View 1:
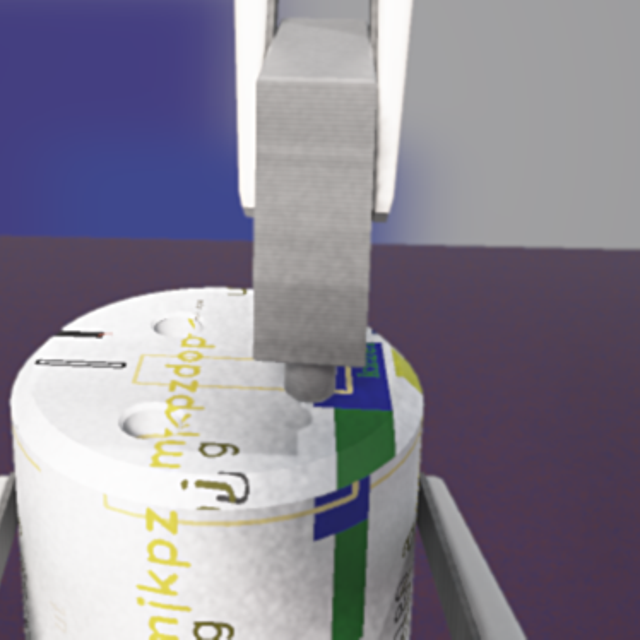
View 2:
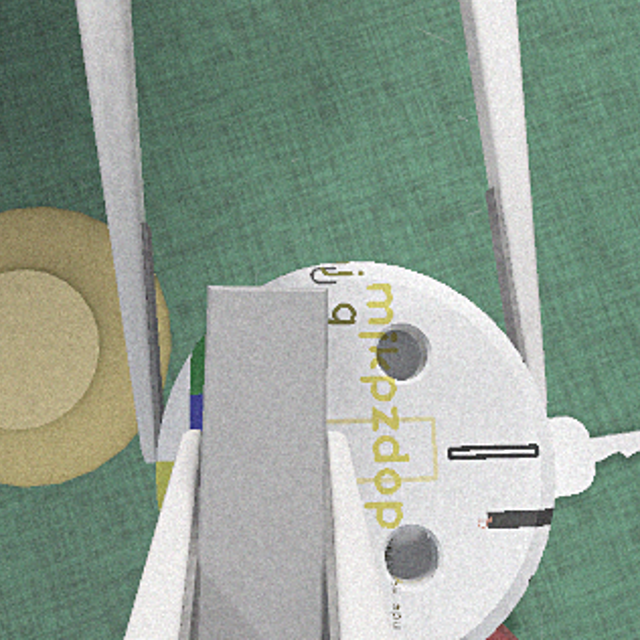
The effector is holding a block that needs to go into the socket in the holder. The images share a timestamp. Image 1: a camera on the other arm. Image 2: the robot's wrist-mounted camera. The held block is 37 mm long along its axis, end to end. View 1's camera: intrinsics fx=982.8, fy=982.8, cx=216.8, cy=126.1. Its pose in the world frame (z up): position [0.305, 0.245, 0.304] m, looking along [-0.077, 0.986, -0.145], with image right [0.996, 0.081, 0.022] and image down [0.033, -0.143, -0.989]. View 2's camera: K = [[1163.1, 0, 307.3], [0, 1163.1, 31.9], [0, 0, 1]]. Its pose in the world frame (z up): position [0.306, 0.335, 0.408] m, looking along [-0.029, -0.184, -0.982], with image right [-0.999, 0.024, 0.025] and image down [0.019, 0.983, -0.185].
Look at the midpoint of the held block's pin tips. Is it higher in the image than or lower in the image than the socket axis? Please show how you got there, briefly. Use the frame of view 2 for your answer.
Leading end at [263, 475], socket at [407, 453]
Gap along the axis ≈ 3.2 mm
Pushed straight in, it lands at [263, 474]
Its miss has a component of 20.4 px toward the bottom of the picture
Scale that way ≈ 8.6 px/mm
Offset = 20.4 / 8.6 = 2.4 mm
Answer: Lower

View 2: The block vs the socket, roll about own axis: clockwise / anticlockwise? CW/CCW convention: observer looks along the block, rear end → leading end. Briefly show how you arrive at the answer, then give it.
Across its leading end, its midline runs from [240, 475] to [286, 476]
Matched to the socket, that would run from [240, 476] to [286, 475]
So it's rolled about 2° clockwise
Answer: Clockwise

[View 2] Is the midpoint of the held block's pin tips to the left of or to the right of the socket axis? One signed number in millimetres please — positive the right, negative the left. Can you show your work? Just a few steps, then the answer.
Leading end at [263, 475], socket at [407, 453]
Gap along the axis ≈ 3.2 mm
Pushed straight in, it lands at [263, 474]
Its miss has a component of 143.7 px to the left
Scale that way ≈ 8.06 px/mm
Offset = 143.7 / 8.06 = 17.8 mm
Answer: -17.8

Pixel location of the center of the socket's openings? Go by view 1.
[166, 367]

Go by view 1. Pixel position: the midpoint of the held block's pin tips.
[312, 342]

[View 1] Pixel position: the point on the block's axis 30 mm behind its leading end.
[318, 105]

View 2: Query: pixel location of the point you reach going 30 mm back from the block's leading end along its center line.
[263, 496]

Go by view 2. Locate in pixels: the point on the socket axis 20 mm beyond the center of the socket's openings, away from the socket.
[428, 462]

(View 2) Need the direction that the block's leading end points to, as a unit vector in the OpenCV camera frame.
[-0.03, 0.30, 0.95]

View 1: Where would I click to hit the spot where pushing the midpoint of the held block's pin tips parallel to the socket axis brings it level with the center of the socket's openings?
[311, 366]
